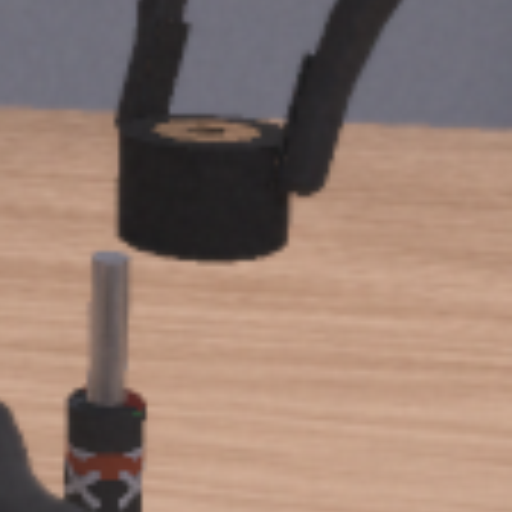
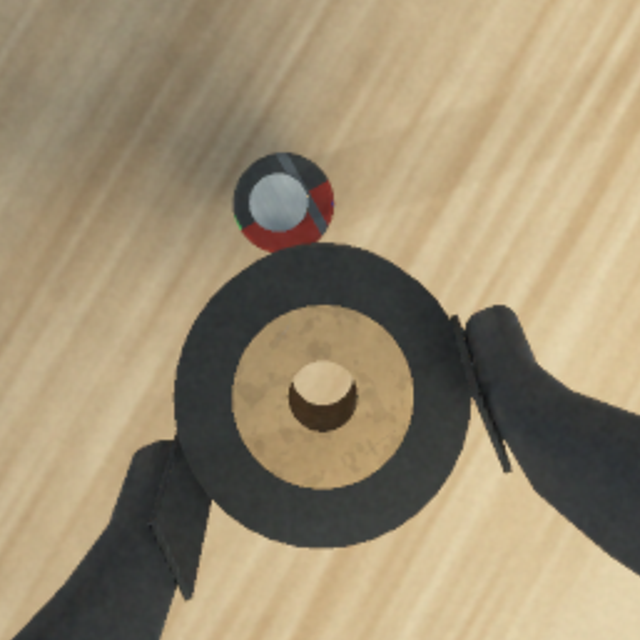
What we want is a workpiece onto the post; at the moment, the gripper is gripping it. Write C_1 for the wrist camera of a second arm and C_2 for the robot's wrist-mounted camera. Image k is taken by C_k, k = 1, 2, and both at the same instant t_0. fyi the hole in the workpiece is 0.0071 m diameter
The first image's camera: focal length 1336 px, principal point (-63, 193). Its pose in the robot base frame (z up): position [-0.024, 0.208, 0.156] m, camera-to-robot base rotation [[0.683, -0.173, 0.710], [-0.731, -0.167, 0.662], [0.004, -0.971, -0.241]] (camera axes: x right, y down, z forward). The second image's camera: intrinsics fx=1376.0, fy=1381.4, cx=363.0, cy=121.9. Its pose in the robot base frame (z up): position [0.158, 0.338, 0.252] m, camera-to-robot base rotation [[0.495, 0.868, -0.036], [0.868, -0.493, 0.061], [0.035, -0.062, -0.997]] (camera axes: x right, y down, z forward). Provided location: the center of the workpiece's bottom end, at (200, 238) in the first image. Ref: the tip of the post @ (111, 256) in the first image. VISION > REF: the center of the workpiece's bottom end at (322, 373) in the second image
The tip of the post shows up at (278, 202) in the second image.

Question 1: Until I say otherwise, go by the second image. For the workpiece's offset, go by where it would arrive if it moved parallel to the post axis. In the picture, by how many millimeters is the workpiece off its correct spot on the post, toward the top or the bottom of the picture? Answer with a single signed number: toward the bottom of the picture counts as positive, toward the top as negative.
+19.6 mm
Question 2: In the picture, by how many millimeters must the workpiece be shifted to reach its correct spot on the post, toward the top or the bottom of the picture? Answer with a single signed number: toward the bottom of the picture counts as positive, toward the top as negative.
-19.6 mm
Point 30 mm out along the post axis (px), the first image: (118, 81)
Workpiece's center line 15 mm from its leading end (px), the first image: (204, 156)
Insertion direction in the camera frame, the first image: [0.00, 0.97, 0.24]
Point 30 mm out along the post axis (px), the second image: (269, 201)
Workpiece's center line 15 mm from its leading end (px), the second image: (323, 390)
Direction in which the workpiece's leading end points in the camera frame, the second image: [-0.03, 0.06, 1.00]
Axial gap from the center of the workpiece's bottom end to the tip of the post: 0.2 mm
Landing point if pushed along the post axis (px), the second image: (322, 373)
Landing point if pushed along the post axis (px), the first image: (200, 239)
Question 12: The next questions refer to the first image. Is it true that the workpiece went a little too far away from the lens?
Yes
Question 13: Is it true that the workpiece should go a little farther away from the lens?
No
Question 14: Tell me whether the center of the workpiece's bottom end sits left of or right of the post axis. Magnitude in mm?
Right, 15.1 mm
